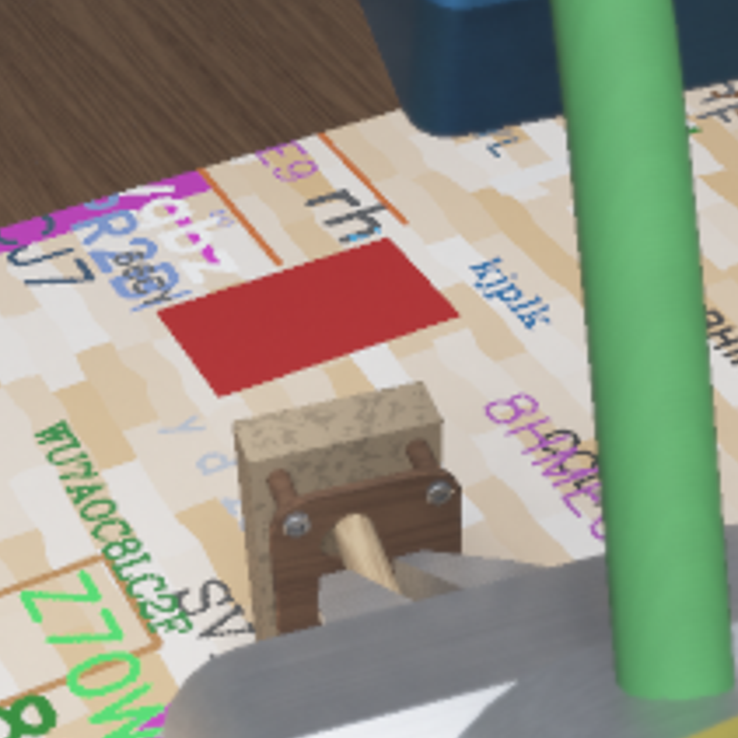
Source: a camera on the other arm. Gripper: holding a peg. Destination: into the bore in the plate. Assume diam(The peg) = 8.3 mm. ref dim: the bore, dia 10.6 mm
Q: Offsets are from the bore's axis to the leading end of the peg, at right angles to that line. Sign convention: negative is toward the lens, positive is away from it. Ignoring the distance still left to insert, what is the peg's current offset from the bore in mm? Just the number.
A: -5
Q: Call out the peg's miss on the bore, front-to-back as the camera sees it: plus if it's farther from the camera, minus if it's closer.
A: -5 mm
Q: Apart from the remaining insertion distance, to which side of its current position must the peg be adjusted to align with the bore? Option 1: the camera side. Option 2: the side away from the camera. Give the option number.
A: 2
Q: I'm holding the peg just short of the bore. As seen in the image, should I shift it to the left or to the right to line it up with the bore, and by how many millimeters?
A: To the left, 2 mm
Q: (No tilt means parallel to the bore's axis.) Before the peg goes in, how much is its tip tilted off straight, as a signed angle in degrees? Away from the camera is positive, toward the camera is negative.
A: +5.8°
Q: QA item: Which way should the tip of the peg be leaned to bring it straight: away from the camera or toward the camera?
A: The tip should be leaned 5.8° toward the camera.
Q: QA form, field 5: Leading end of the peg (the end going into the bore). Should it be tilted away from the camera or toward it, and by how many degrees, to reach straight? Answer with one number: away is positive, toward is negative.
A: -5.8°
